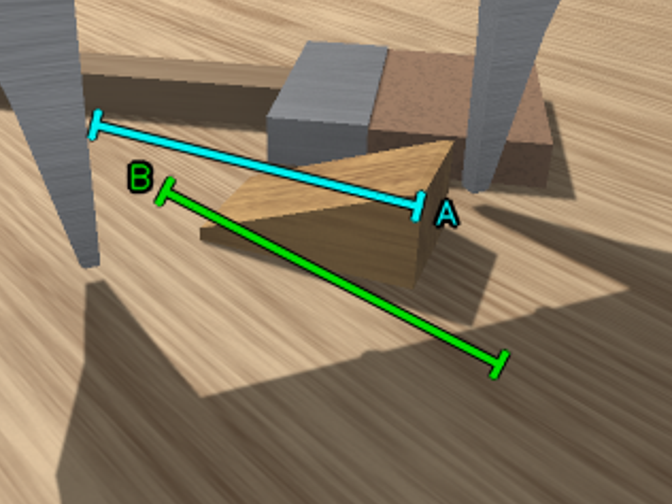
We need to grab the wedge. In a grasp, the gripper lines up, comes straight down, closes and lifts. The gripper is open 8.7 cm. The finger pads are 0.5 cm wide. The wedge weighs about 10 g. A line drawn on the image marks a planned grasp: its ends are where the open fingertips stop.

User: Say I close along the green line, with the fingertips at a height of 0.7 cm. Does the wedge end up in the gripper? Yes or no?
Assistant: No
